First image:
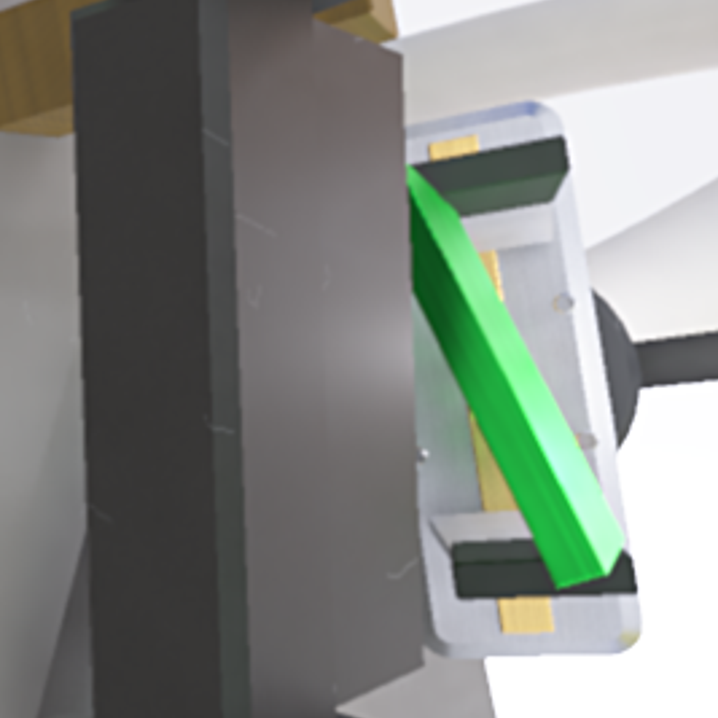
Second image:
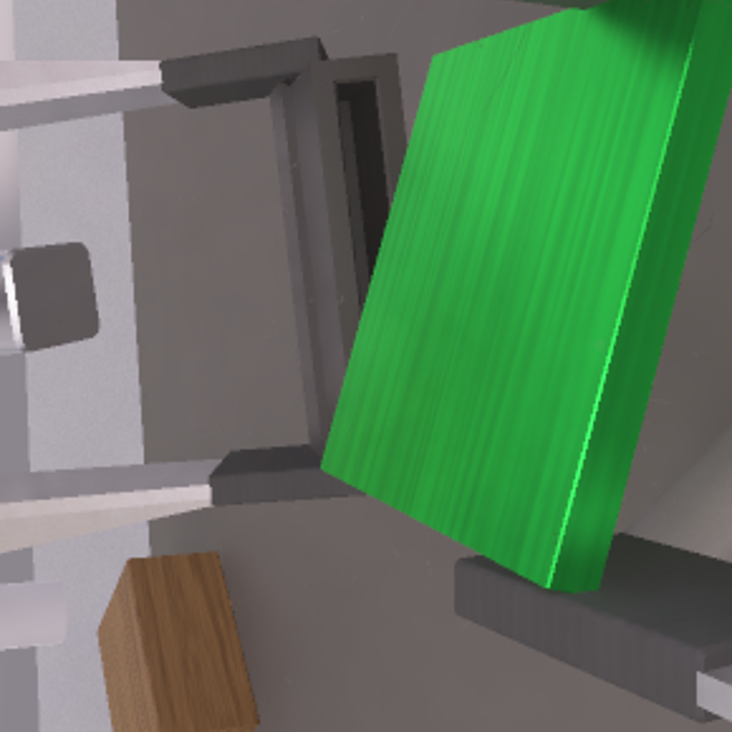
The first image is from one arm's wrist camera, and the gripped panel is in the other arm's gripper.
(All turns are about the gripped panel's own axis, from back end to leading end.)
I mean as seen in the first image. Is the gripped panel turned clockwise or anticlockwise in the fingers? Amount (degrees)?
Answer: Anticlockwise, 16°

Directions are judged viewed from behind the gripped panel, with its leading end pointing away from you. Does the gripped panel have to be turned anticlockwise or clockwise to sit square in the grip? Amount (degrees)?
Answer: Anticlockwise, 16°

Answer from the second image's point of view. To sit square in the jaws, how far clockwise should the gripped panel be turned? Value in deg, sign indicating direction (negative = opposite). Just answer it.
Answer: -16

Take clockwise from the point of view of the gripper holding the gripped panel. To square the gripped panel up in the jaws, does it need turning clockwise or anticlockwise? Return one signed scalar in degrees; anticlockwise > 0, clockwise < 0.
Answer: 16
